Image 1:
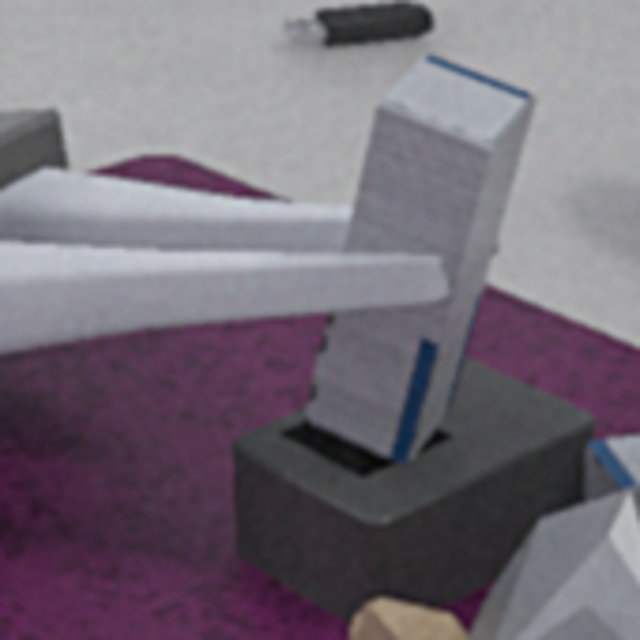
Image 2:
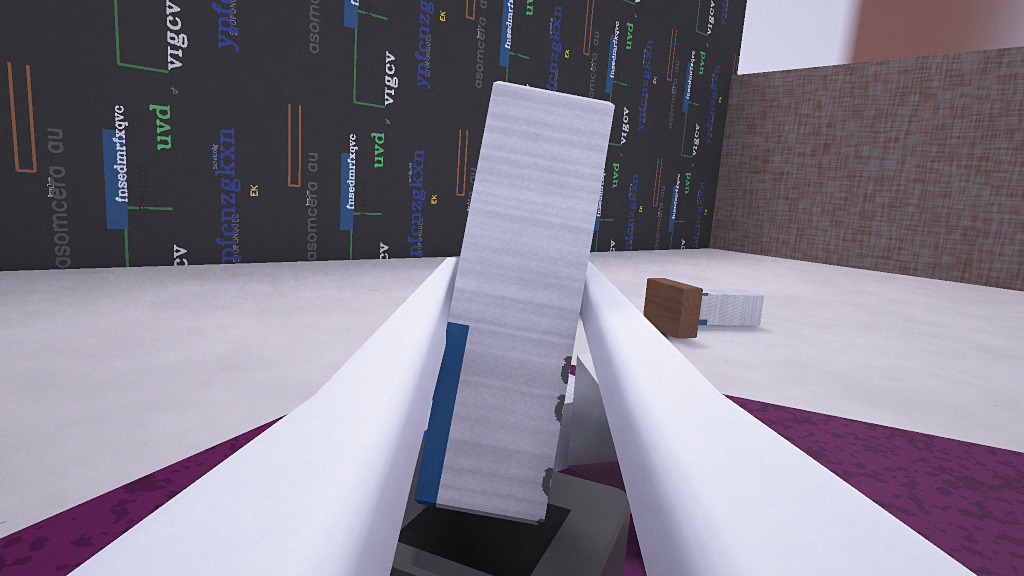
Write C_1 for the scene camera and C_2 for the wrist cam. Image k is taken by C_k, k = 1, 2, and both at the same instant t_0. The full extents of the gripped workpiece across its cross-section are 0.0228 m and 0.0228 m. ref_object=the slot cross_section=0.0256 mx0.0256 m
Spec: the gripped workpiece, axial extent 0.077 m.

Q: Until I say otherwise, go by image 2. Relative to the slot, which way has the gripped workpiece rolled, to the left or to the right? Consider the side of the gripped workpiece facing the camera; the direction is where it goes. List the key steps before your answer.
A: Across its tip, its midline runs from (425, 488) to (533, 507)
Matched to the slot, that would run from (432, 483) to (530, 513)
So it's rolled about 23° to the right
Answer: right
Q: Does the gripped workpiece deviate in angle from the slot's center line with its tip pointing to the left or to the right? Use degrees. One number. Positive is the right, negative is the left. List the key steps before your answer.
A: Tip at (479, 497)
50 mm back along its center line: (525, 243)
If it were straight, that would be at (496, 237)
The difference has a component of 30.2 px to the right
At about 5.32 px/mm, that's 30.2 / 5.32 = 5.7 mm
Its tail end leans asin(5.7 / 50) = 7° that way, so its tip points to the left
Answer: -7
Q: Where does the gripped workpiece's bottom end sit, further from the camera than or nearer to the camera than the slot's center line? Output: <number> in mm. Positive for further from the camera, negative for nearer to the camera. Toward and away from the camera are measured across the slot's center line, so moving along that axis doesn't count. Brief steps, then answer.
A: Image 2: tip at (479, 497), slot at (486, 523)
Image 1: tip at (377, 415), slot at (365, 434)
Let g be the gap along the axis, d the offset away from image 2's camera, and s the offset to the right in image 2
s ≈ -1.7 mm
In image 2 it looks 4.5 mm out along the axis: 0.85 g + 0.53 d = 4.5
In image 1 it looks 2.4 mm across the axis (right is positive): 0.92 d - 0.39 s = 2.4
Solving: g = 4.1 mm, d = 1.9 mm
Answer: 1.9
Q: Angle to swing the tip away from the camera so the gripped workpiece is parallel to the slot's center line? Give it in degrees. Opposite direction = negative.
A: 15
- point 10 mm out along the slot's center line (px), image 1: (365, 391)
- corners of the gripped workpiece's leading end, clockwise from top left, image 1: (352, 368), (444, 409), (403, 464), (309, 421)
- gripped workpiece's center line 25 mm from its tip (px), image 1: (402, 319)
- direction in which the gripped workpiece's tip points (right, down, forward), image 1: [-0.11, 0.82, 0.56]
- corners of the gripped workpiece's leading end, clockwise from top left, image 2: (431, 475), (529, 493), (537, 524), (418, 503)
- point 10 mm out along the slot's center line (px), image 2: (490, 474)
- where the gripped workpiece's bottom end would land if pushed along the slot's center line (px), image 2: (478, 517)
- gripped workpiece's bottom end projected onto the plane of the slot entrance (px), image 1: (377, 433)
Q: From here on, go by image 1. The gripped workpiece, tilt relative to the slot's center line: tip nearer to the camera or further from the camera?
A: further
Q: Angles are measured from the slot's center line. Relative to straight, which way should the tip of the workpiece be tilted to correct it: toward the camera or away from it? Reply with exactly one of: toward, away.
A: toward
